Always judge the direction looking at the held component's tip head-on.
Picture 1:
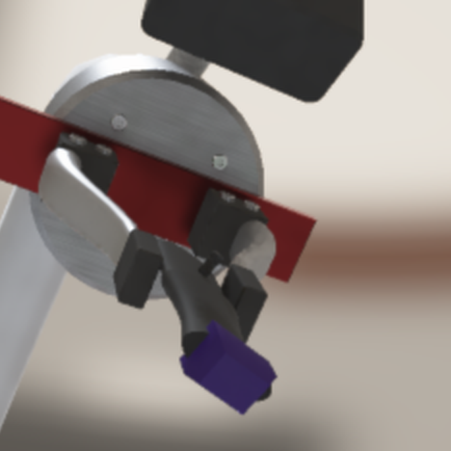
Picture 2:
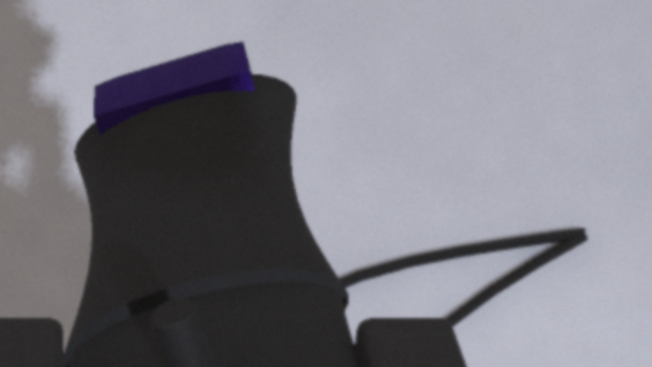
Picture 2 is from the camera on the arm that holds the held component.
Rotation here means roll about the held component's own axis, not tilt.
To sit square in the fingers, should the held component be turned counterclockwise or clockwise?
counterclockwise
